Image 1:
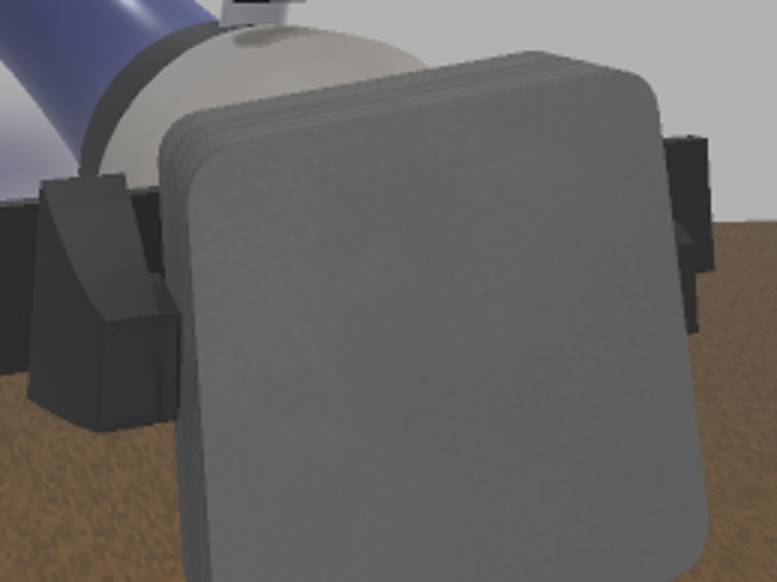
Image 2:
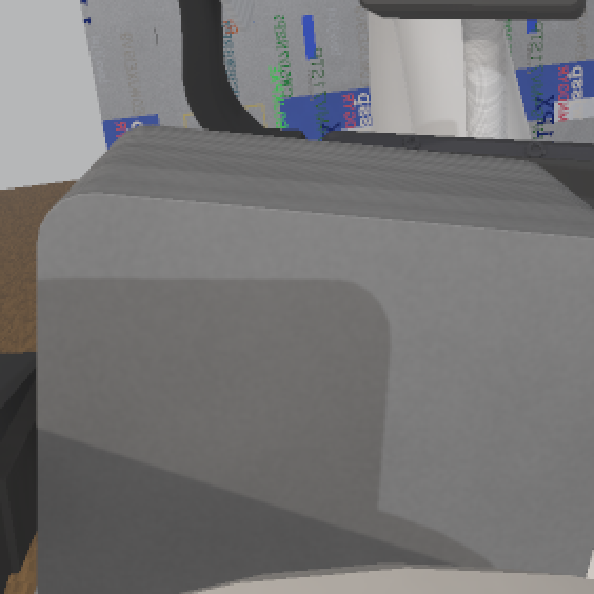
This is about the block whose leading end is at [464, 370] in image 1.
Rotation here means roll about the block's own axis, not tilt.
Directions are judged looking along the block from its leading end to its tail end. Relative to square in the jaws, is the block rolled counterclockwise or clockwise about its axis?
counterclockwise
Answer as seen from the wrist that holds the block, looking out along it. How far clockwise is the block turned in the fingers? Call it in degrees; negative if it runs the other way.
6
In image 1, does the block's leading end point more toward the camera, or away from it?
toward
